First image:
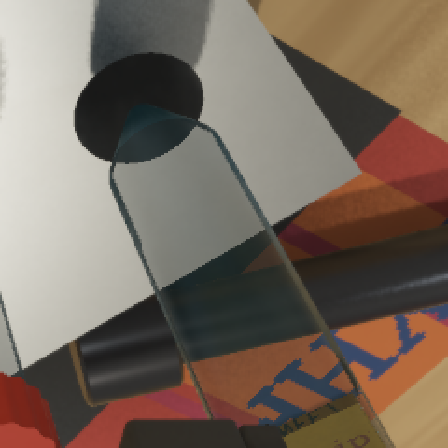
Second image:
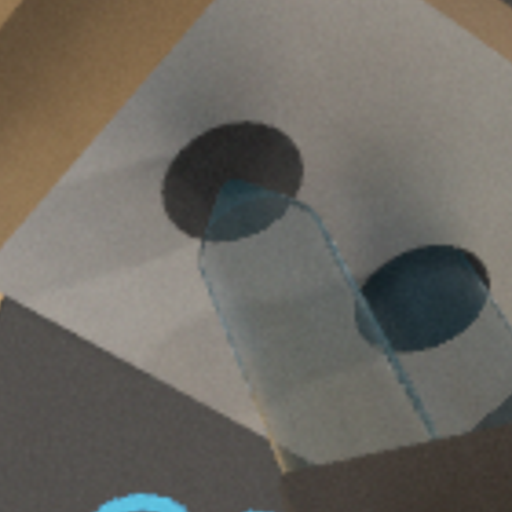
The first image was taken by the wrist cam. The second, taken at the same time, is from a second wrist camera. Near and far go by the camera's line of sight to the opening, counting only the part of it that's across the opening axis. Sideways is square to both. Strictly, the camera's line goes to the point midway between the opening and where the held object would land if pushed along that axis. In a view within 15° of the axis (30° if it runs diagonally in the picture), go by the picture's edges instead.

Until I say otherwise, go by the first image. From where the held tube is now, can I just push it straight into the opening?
Yes. It's lined up and straight, so slide it straight in.
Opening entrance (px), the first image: (138, 109)
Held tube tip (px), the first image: (141, 115)
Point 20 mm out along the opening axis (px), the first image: (200, 238)
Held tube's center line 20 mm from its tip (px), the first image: (205, 244)
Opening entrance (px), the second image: (232, 183)
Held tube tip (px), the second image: (234, 192)
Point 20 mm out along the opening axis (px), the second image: (300, 323)
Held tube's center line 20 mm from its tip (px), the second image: (301, 334)
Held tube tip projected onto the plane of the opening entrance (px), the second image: (230, 184)
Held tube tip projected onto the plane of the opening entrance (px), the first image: (137, 108)
